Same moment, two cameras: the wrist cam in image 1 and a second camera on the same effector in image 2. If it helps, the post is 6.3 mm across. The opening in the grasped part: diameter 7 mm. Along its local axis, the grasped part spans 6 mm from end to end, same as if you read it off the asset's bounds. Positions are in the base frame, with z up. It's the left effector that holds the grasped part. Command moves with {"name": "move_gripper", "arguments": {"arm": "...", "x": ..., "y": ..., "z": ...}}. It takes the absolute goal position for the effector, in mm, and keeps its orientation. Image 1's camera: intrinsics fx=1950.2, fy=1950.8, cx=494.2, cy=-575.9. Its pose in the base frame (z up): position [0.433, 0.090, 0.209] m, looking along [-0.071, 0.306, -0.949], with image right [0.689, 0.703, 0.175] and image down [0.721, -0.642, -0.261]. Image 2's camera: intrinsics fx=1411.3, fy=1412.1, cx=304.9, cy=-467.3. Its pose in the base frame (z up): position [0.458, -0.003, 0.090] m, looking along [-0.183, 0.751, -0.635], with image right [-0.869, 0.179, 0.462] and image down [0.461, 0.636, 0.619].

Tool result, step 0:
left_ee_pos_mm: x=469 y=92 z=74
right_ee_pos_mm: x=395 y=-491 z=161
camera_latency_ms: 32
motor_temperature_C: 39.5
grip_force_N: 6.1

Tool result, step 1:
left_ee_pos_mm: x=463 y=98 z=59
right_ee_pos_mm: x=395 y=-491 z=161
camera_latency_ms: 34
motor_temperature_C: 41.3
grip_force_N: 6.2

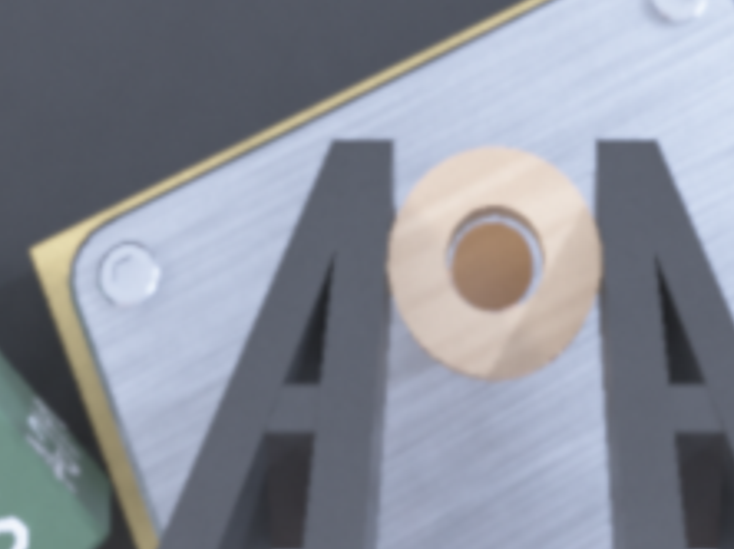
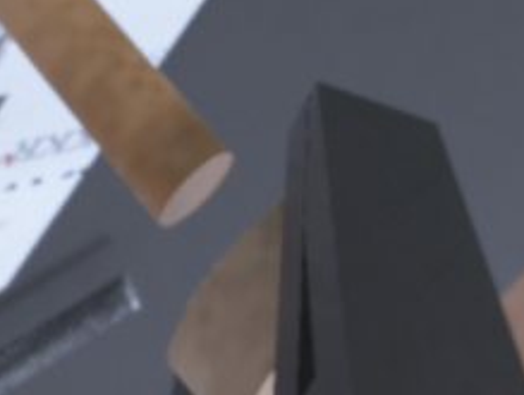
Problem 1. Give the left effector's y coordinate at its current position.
98 mm

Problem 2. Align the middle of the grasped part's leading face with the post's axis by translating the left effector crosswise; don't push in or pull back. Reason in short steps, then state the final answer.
Now at x=463 y=98 z=59
Move by x=0 y=1 z=0
x: 463 + 0 = 463
y: 98 + 1 = 99
z: 59 + 0 = 59
Answer: {"name": "move_gripper", "arguments": {"arm": "left", "x": 463, "y": 99, "z": 59}}

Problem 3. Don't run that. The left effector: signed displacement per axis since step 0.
x=-6 y=6 z=-15

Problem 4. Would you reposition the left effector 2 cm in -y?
{"name": "move_gripper", "arguments": {"arm": "left", "x": 463, "y": 78, "z": 59}}
